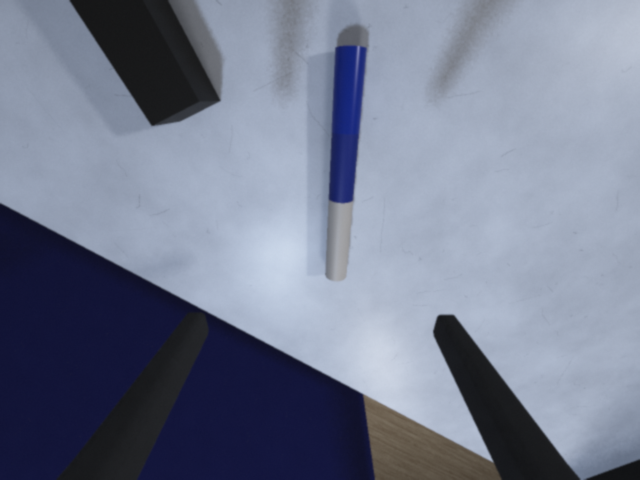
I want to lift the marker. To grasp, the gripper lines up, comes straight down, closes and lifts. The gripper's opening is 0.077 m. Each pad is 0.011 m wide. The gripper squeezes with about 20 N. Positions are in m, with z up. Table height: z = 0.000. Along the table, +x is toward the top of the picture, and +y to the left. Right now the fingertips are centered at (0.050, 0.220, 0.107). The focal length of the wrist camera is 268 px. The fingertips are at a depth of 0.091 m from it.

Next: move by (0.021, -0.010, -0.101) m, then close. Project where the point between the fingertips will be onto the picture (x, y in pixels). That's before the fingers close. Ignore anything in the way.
(336, 180)

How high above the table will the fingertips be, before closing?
0.006 m

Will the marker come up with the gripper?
Yes

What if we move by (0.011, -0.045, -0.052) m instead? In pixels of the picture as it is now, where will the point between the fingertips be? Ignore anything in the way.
(413, 227)

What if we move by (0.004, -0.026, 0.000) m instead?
(398, 314)
